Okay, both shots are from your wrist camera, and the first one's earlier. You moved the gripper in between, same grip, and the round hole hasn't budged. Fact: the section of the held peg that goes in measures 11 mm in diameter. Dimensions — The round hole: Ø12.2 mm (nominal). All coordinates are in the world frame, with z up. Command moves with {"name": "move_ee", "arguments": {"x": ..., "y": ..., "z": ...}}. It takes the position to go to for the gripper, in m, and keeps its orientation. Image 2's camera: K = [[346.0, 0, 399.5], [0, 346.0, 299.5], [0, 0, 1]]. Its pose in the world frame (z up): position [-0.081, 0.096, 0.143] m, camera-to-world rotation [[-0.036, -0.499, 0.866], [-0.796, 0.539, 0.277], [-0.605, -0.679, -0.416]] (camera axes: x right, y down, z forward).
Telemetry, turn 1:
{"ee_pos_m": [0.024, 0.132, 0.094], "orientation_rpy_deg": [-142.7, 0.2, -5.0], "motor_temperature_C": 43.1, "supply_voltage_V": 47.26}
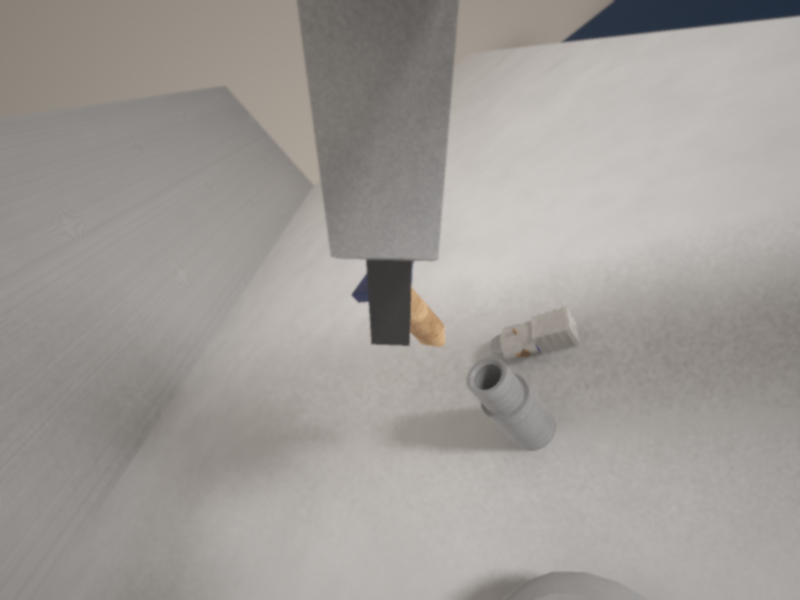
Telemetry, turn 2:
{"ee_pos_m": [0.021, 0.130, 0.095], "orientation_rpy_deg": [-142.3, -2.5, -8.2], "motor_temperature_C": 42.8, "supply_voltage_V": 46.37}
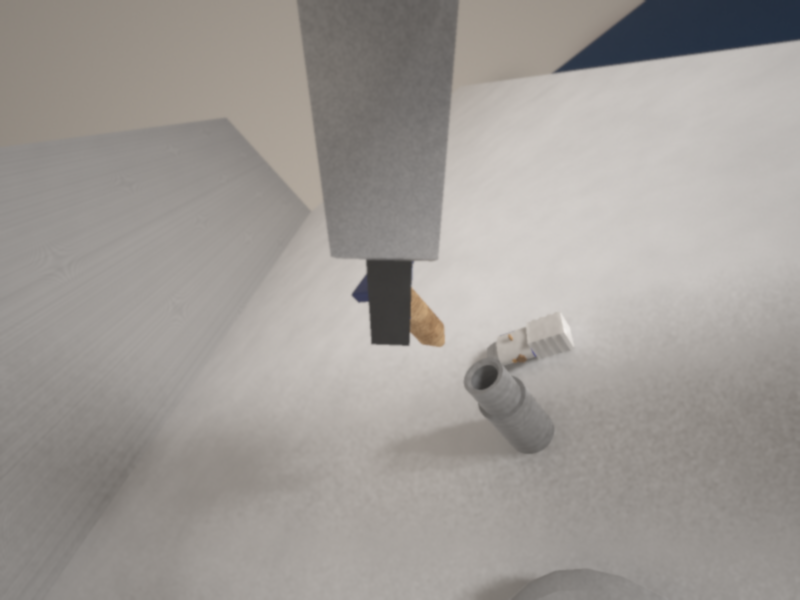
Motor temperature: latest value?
42.8 C

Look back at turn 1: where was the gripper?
[0.024, 0.132, 0.094]

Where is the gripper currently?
[0.021, 0.130, 0.095]
